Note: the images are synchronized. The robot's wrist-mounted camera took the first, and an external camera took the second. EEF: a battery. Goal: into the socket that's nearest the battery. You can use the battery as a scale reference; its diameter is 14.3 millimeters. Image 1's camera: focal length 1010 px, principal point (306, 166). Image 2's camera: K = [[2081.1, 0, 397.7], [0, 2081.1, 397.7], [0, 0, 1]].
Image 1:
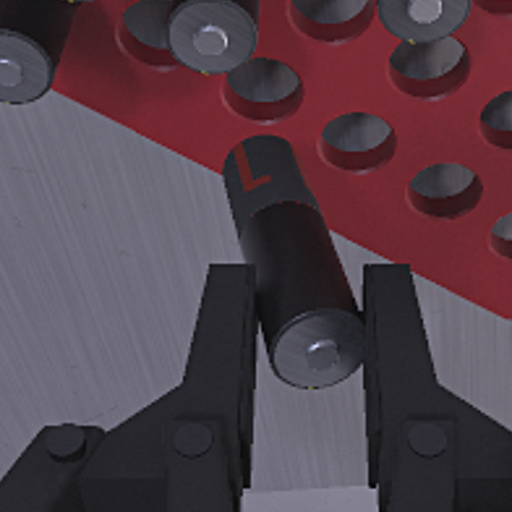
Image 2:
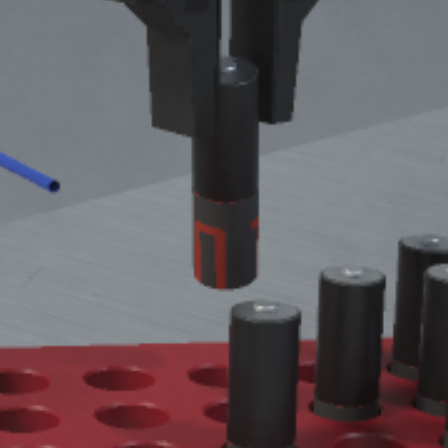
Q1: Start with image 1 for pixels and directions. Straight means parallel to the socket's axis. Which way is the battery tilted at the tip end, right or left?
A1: Left

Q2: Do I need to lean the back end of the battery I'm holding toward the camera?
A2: No.

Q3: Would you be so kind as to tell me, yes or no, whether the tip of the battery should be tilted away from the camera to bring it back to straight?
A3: No
